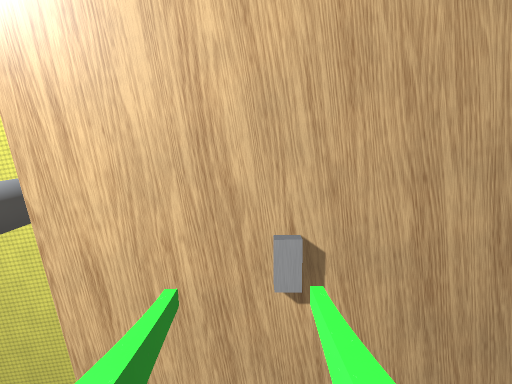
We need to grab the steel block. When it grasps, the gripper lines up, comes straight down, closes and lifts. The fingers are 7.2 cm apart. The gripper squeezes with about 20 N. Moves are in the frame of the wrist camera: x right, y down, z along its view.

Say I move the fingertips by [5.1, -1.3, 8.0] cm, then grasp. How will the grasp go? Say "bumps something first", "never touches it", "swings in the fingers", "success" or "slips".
success

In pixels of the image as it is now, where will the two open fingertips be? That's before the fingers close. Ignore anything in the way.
[266, 246] and [354, 244]

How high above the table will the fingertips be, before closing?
0.5 cm

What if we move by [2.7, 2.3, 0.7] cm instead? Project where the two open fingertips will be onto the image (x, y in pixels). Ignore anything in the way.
[228, 333] and [354, 330]

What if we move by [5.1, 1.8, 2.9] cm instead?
[268, 309] and [380, 307]

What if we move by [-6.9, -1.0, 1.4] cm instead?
[68, 272] and [189, 269]
